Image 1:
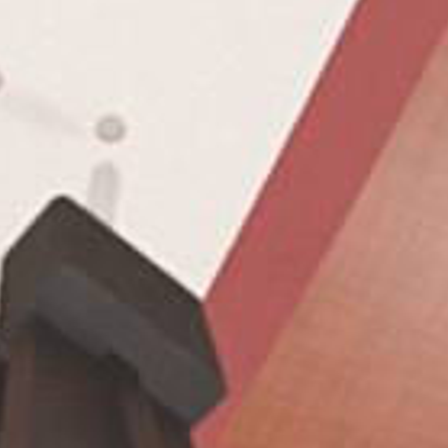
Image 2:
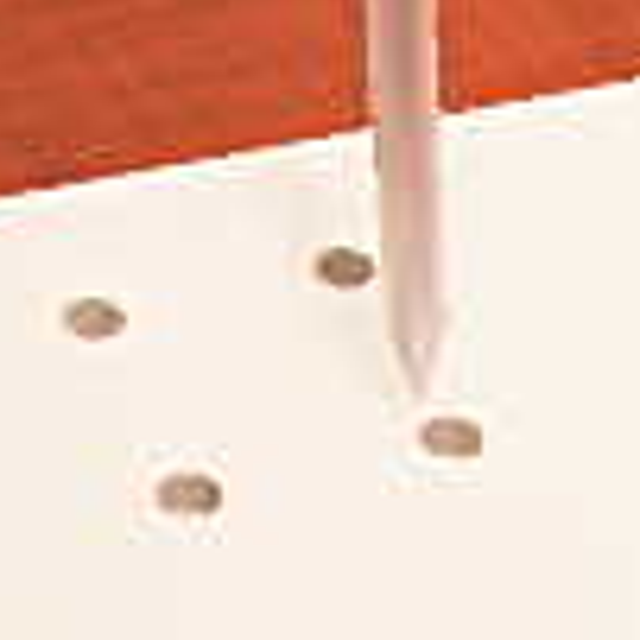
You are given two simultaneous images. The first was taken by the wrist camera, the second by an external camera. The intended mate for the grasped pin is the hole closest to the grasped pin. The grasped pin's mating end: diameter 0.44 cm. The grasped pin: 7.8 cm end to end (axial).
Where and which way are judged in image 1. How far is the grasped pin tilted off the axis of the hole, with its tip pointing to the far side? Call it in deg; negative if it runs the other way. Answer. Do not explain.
-1
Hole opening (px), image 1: (110, 128)
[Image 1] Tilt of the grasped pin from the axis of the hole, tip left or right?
Right
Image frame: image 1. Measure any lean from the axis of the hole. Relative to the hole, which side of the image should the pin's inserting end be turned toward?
Left
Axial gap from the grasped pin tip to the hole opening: 5.2 mm
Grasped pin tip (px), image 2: (420, 399)
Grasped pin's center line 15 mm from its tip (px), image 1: (101, 201)
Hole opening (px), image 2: (451, 438)
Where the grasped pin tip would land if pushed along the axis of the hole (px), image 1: (107, 150)
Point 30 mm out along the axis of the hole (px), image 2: (495, 95)
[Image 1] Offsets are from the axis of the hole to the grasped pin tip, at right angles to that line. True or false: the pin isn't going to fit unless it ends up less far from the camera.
True
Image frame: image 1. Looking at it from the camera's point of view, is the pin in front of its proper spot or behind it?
behind
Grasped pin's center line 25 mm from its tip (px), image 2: (404, 96)
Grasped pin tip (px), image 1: (109, 161)
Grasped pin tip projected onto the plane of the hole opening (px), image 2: (413, 455)
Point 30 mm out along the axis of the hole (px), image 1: (126, 197)
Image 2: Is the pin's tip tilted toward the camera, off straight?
Yes.
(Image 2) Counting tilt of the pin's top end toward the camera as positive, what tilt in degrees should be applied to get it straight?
2°
